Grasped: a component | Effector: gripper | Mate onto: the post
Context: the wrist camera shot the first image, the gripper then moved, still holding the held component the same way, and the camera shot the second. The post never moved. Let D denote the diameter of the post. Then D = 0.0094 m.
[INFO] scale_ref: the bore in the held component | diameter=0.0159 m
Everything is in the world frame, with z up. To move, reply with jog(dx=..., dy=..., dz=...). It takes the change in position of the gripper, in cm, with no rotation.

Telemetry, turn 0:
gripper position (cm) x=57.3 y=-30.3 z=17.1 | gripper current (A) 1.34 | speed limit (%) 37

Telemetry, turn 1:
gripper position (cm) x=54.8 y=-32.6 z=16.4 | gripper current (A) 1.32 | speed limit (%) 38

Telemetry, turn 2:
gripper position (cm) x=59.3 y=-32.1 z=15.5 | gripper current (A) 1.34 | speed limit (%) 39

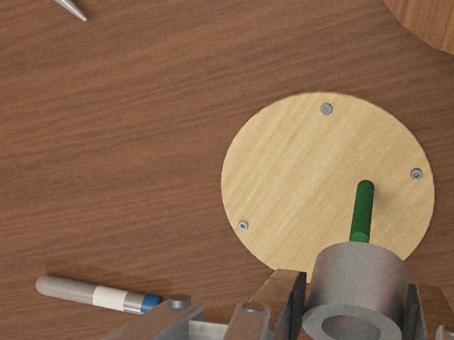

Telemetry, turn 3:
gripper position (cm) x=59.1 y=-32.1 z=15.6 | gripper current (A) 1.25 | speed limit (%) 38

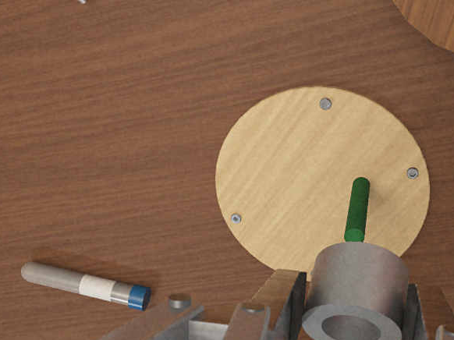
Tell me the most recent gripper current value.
1.25 A
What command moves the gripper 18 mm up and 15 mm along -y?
jog(dx=0.0, dy=-1.5, dz=1.8)
